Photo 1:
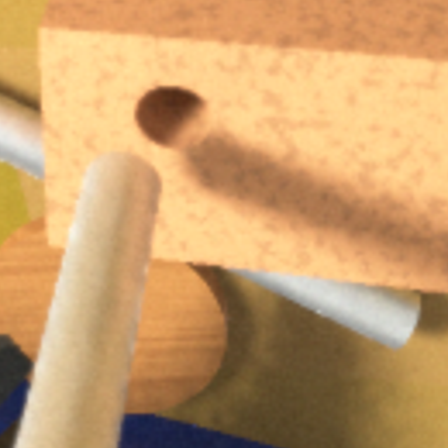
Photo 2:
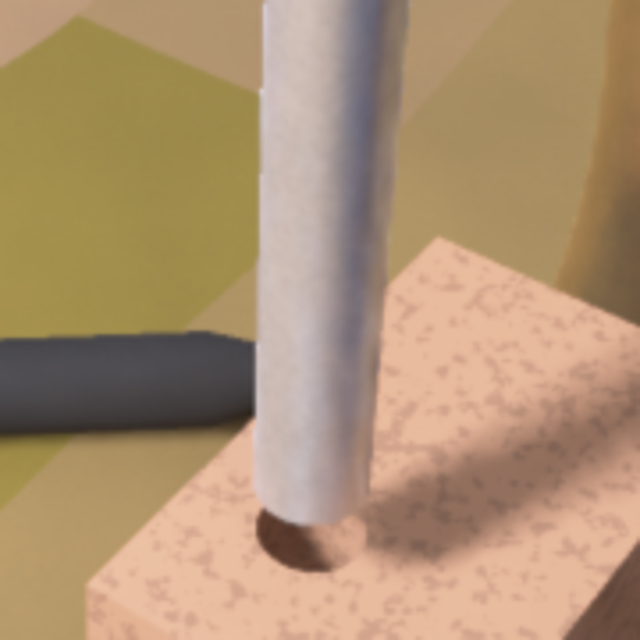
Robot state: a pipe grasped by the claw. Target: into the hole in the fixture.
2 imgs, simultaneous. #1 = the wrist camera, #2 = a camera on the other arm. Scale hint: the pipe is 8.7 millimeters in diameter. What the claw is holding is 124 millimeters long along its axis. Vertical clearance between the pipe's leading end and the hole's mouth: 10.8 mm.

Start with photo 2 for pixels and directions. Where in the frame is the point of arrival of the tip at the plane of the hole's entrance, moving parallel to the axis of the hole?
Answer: (301, 574)

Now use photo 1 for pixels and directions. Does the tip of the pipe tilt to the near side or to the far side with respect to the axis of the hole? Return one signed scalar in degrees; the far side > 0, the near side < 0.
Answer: 3.7

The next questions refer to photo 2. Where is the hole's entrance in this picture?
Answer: (311, 530)

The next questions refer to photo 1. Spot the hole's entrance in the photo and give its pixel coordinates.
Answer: (173, 117)

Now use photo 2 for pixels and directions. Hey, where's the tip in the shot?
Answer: (311, 484)

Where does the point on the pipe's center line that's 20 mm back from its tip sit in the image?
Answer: (322, 274)

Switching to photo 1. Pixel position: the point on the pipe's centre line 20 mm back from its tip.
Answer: (99, 295)

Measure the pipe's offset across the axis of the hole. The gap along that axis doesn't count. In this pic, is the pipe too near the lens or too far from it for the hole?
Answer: Too far

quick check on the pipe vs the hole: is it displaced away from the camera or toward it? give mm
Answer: away from the camera, 2.8 mm

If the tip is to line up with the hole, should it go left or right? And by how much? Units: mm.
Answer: 4.0 mm right

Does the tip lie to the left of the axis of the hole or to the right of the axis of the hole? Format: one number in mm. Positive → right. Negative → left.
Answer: -4.0

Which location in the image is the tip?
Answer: (122, 183)

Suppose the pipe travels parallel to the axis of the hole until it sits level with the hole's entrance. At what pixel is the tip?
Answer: (135, 128)

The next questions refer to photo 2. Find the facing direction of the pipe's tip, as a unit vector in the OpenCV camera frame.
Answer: [0.05, 0.72, 0.69]

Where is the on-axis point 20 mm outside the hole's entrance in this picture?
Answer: (331, 352)
